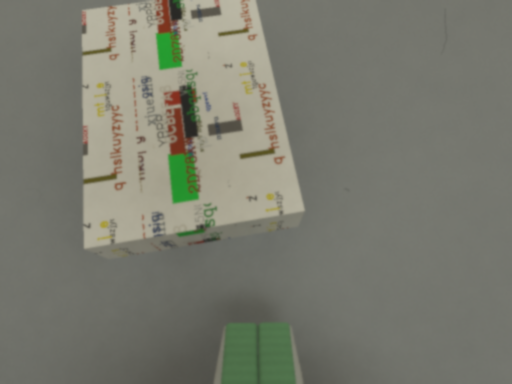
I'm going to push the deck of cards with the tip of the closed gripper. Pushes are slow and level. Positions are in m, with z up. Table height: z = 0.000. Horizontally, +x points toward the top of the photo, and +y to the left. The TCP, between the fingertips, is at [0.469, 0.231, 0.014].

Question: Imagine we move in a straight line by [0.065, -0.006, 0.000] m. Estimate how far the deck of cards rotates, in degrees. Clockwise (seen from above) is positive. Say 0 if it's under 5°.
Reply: -19

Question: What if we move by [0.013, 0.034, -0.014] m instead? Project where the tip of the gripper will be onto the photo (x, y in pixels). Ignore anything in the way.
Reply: [157, 301]

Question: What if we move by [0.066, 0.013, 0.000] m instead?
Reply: [221, 146]

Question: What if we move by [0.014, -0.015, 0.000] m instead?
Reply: [306, 295]

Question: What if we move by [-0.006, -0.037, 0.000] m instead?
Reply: [387, 370]
